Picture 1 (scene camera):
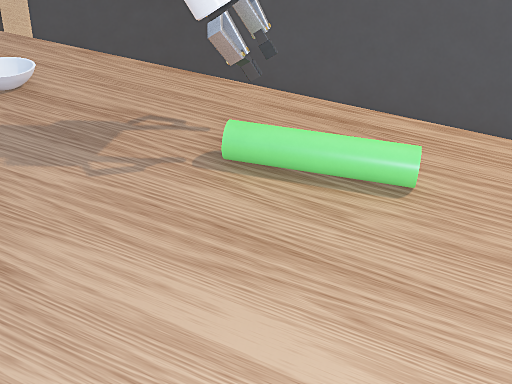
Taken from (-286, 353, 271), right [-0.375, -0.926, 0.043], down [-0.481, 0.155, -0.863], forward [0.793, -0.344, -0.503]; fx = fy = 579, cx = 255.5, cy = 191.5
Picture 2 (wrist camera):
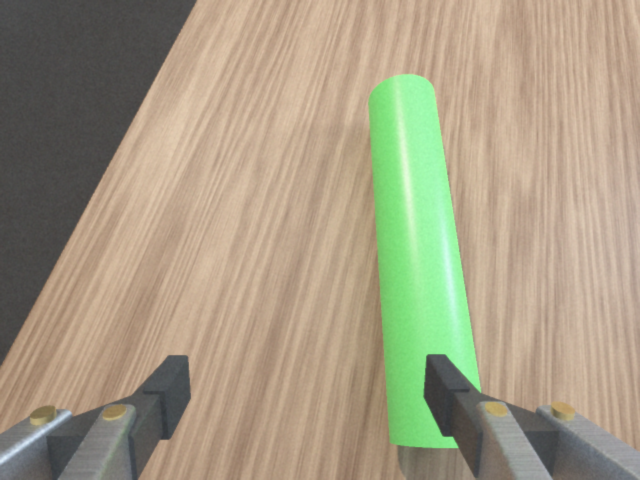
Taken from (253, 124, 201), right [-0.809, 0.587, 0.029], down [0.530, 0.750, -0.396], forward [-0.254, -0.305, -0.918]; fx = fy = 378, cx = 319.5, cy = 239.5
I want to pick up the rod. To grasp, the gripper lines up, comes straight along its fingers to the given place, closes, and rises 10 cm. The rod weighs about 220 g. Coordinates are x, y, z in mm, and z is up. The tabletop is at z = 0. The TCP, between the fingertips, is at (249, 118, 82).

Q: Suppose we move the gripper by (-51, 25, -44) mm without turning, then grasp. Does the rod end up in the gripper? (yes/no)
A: no

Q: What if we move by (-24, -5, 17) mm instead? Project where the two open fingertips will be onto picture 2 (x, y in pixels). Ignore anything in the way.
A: (241, 303) and (492, 303)

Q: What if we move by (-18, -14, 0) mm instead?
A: (218, 303) and (435, 303)

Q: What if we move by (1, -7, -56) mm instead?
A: (217, 372) and (376, 371)
